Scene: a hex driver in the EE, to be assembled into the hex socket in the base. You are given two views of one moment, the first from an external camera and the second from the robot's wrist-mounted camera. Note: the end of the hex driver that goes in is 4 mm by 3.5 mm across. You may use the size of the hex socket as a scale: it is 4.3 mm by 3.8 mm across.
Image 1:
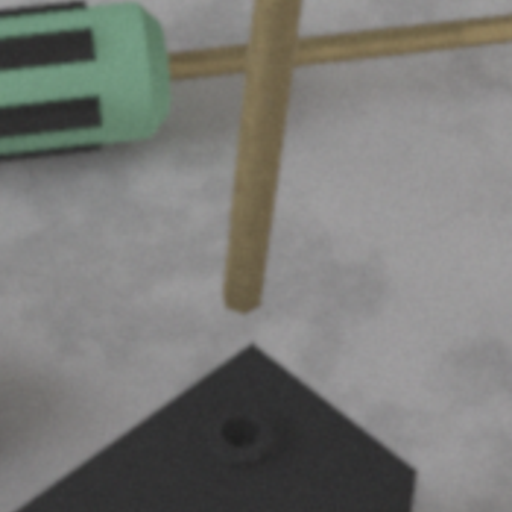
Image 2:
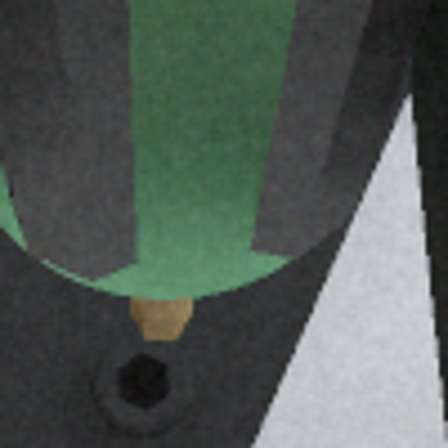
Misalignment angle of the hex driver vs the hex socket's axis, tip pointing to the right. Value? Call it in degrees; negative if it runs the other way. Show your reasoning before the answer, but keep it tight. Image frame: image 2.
Tip at (161, 313)
50 mm back along its center line: (164, 114)
If it were straight, that would be at (229, 76)
The difference has a component of 64.1 px to the left
At about 22.05 px/mm, that's 64.1 / 22.05 = 2.9 mm
Its tail end leans asin(2.9 / 50) = 3° that way, so its tip points to the right
So: 3

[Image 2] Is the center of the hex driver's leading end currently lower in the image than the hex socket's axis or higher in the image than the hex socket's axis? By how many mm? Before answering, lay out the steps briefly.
Tip at (161, 313), hex socket at (143, 381)
Gap along the axis ≈ 19.8 mm
Pushed straight in, it lands at (144, 371)
Its miss has a component of 10.0 px toward the top of the picture
Scale that way ≈ 13.75 px/mm
Offset = 10.0 / 13.75 = 0.7 mm
So: higher, 0.7 mm

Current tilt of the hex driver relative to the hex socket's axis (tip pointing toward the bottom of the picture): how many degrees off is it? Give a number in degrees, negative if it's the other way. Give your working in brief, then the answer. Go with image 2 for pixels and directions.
Tip at (161, 313)
50 mm back along its center line: (164, 114)
If it were straight, that would be at (229, 76)
The difference has a component of 37.8 px toward the bottom of the picture
At about 21.24 px/mm, that's 37.8 / 21.24 = 1.8 mm
Its tail end leans asin(1.8 / 50) = 2° that way, so its tip points toward the top of the picture
So: -2

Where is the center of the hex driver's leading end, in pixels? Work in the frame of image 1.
(241, 301)

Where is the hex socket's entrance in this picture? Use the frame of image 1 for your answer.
(240, 431)

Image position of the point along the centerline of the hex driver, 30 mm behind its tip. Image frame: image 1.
(272, 46)

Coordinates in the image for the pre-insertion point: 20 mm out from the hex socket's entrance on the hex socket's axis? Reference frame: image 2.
(160, 324)

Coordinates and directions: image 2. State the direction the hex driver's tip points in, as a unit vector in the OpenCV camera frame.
[-0.01, 0.39, 0.92]

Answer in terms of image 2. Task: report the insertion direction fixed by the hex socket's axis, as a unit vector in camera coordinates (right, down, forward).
[-0.07, 0.42, 0.90]

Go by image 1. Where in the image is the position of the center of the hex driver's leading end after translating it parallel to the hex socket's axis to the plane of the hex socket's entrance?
(237, 436)

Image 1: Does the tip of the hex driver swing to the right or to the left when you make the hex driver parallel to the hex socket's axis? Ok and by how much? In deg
right, 4°

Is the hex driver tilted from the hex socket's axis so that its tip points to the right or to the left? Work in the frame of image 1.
left
